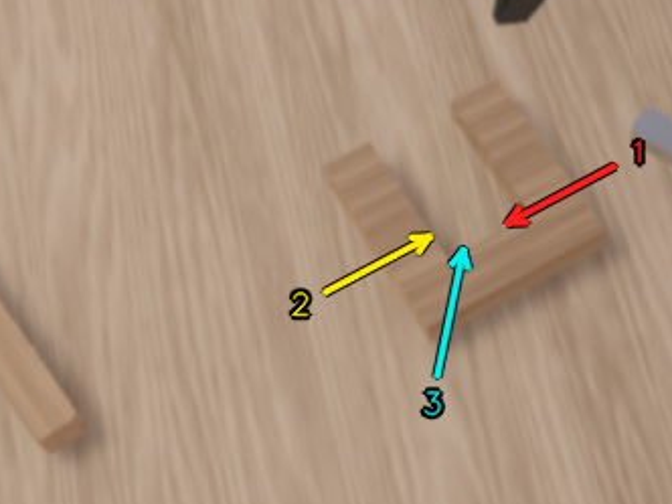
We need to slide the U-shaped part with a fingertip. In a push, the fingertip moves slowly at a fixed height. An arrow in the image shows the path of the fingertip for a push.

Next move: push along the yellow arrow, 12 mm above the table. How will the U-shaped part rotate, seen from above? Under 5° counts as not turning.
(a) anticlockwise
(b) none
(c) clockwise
b
